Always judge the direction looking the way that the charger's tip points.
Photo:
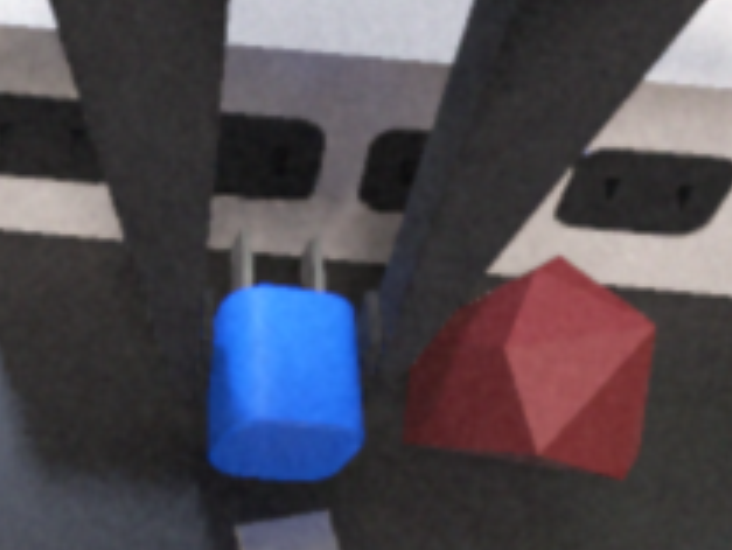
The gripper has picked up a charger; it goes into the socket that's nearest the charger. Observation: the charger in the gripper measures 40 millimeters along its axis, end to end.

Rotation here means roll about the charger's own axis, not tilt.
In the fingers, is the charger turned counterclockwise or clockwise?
clockwise
